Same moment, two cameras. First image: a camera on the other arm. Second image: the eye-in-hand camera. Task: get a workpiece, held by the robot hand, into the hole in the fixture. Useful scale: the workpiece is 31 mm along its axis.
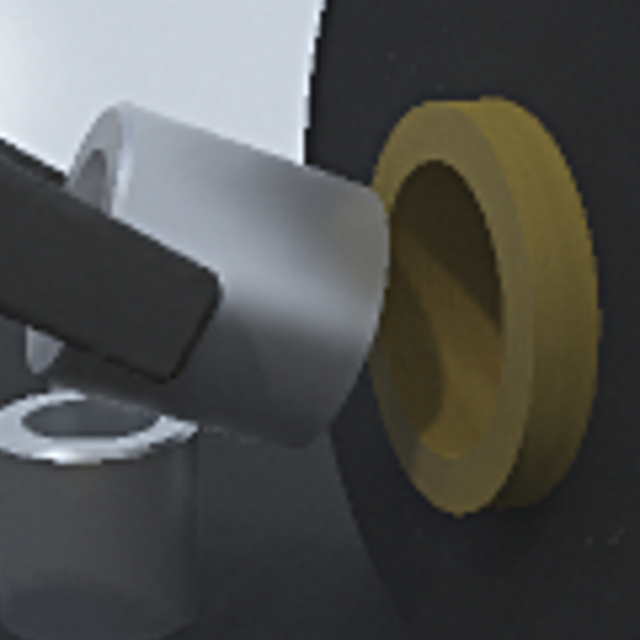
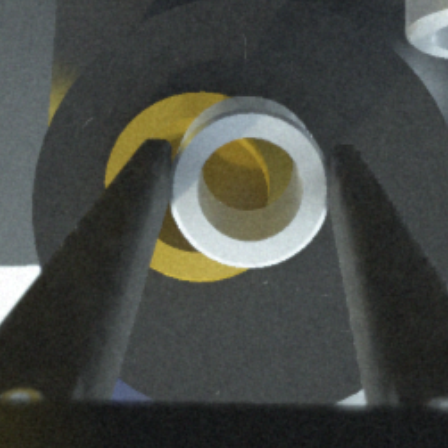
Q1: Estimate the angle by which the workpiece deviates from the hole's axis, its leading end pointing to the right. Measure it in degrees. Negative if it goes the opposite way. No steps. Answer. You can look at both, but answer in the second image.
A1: -1

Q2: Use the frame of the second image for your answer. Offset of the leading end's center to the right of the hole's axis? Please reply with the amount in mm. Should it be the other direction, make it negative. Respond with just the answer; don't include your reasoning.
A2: +11.2

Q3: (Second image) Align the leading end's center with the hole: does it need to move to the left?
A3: Yes

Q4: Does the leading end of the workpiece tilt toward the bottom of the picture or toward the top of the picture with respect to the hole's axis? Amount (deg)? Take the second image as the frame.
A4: 21 deg up

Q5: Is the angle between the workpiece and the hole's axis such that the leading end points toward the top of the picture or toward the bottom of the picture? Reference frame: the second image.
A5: Up

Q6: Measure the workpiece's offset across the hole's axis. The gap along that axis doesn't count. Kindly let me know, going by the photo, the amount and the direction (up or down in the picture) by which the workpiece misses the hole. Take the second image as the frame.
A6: Up, 2.5 mm

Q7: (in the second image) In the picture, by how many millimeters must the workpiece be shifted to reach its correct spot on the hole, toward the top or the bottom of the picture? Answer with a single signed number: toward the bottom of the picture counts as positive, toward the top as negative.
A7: +2.5 mm
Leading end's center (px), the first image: [320, 318]
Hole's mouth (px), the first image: [436, 310]
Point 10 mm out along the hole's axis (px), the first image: [352, 317]
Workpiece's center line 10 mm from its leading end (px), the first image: [243, 294]
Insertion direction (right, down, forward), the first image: [0.95, -0.10, 0.29]
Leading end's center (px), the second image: [247, 166]
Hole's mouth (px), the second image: [200, 184]
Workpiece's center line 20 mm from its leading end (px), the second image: [249, 180]
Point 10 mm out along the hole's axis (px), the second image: [198, 176]
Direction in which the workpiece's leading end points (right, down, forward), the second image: [-0.06, -0.21, 0.98]
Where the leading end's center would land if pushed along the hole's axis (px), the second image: [247, 174]
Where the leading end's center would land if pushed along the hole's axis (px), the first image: [396, 311]

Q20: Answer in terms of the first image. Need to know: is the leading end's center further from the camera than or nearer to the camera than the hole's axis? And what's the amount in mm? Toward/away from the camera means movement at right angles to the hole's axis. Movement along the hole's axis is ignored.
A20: 11.5 mm further

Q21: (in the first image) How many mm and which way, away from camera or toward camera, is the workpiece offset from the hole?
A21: 11.5 mm away from the camera.
